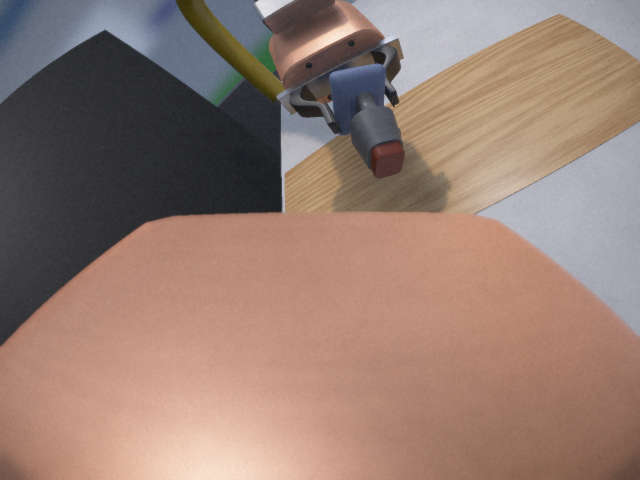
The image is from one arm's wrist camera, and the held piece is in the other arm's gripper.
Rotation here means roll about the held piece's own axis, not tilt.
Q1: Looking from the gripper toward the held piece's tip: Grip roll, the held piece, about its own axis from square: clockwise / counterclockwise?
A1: counterclockwise
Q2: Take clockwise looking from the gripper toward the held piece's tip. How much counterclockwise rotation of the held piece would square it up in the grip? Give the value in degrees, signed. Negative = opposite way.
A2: -18
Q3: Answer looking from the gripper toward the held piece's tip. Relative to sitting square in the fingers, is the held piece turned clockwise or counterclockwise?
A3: counterclockwise
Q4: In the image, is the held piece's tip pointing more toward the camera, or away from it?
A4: toward
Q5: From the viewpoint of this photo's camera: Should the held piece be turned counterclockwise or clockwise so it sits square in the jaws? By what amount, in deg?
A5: counterclockwise, 18°
